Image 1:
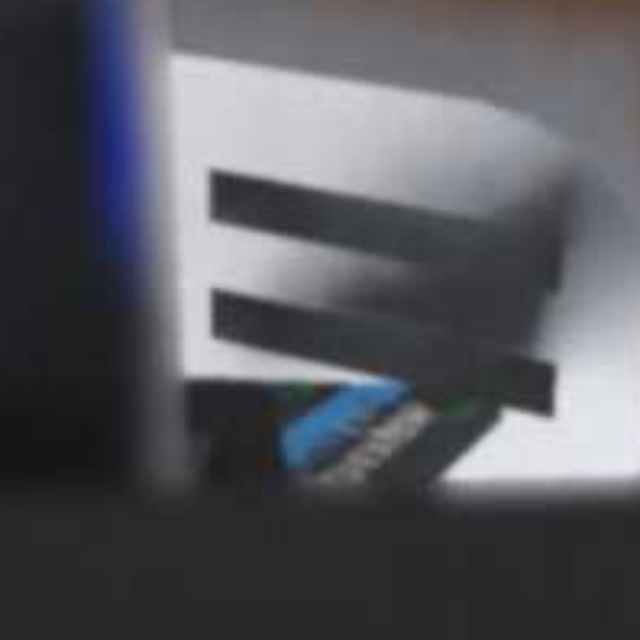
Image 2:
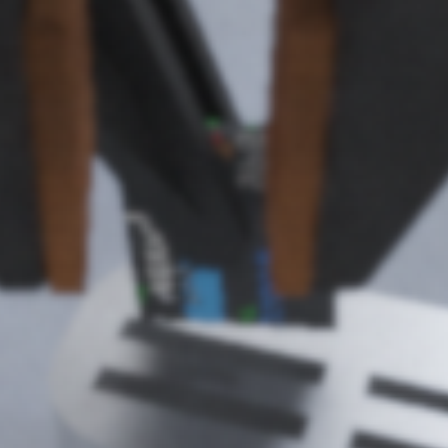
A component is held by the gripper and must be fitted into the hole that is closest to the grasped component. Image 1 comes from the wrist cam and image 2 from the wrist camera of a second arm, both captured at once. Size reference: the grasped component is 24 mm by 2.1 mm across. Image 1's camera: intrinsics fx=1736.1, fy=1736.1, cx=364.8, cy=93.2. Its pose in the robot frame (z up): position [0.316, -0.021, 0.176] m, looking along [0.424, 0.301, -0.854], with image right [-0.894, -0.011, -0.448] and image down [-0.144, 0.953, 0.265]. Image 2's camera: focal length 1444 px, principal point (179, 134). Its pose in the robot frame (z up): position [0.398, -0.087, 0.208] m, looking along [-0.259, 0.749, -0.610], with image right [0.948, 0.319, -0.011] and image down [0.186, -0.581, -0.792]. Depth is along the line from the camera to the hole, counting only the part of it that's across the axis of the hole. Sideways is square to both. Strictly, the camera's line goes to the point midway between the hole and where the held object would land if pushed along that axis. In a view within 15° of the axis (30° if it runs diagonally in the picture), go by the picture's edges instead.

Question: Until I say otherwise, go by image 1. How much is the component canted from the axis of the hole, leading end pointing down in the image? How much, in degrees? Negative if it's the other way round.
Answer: +3
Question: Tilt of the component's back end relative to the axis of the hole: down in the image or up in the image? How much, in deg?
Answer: 3° up
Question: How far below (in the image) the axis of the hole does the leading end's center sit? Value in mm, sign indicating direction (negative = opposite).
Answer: 0
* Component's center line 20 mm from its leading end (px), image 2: (229, 206)
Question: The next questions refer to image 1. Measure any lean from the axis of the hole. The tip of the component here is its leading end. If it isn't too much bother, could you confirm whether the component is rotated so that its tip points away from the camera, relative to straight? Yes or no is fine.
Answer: Yes
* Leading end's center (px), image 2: (238, 320)
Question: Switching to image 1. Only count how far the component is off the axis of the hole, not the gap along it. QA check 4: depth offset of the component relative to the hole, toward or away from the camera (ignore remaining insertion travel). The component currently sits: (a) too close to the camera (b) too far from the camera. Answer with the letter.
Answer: b
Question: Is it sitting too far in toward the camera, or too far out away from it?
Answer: Too far out away from it
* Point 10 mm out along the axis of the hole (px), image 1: (304, 413)
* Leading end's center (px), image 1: (334, 395)
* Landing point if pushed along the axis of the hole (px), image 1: (357, 375)
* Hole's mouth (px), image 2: (222, 349)
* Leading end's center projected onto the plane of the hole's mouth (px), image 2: (237, 340)
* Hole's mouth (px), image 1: (375, 350)
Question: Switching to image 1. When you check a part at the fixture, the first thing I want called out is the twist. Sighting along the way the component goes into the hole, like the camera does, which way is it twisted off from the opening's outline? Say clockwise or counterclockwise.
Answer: counterclockwise
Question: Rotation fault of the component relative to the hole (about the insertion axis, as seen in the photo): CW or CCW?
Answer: CCW
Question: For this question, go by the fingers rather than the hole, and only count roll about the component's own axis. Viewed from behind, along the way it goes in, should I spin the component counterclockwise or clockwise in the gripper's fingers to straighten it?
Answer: clockwise
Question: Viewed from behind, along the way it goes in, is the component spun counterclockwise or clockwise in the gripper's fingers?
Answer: counterclockwise
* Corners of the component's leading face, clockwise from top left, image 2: (141, 307), (338, 319), (337, 333), (139, 320)
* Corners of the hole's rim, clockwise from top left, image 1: (209, 286), (557, 363), (555, 420), (210, 338)
